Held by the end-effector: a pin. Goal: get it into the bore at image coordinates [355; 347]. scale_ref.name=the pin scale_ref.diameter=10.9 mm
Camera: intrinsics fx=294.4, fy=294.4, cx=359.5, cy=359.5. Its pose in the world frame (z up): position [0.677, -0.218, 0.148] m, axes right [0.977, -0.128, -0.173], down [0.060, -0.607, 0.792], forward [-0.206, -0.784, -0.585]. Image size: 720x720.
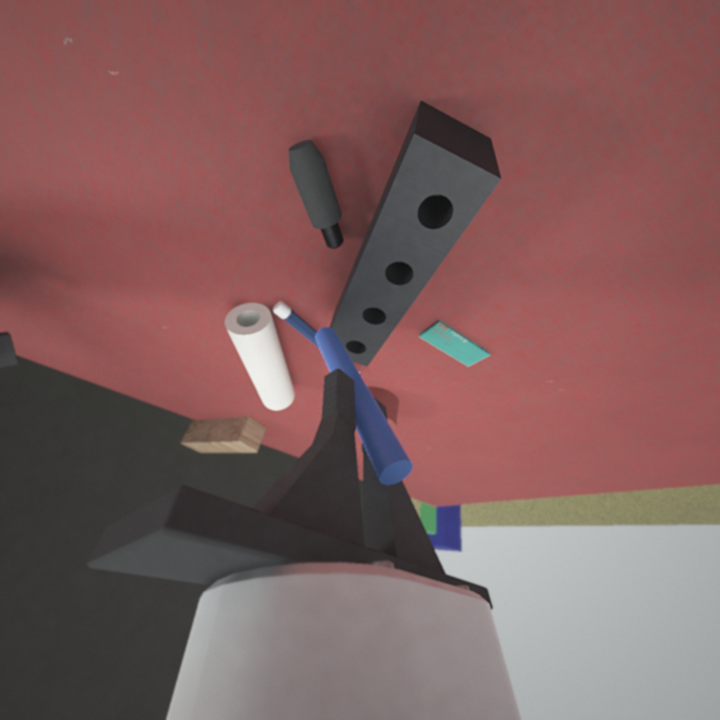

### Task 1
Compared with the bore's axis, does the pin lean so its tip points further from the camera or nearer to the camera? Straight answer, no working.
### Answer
further
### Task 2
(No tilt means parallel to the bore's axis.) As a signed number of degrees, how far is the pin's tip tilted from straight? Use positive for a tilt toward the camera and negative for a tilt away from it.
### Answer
-26°
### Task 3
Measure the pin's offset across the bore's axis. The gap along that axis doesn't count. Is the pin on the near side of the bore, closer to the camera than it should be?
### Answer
Yes
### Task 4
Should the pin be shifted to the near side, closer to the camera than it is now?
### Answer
No
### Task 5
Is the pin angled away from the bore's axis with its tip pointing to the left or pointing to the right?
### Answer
left
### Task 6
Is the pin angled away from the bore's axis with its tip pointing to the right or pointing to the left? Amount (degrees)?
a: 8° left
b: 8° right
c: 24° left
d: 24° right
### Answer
c
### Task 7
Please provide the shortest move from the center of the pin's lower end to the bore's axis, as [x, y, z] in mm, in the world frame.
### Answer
[9.5, -26.3, 0.0]
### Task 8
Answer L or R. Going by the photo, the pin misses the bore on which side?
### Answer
L
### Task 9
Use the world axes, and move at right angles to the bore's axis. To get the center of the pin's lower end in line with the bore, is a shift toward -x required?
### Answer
no
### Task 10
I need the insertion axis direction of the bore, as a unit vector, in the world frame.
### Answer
[0.00, 0.00, -1.00]
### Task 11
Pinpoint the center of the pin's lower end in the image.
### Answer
[325, 336]
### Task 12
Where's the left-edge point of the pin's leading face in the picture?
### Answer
[315, 335]
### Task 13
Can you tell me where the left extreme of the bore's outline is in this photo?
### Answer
[345, 344]
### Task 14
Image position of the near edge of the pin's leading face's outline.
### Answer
[325, 326]
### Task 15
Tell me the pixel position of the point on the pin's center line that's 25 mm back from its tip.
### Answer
[339, 362]
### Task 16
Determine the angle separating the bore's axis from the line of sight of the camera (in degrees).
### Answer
52°
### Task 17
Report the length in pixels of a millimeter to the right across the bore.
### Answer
1.6
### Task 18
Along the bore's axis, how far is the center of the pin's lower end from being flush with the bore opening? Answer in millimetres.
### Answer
15.1 mm
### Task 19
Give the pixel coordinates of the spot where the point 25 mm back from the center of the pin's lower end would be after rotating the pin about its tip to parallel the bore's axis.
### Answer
[312, 376]
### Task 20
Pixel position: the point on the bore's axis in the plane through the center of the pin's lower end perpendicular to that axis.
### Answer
[351, 367]
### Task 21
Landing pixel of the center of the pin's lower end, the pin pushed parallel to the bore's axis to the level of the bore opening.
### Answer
[332, 315]
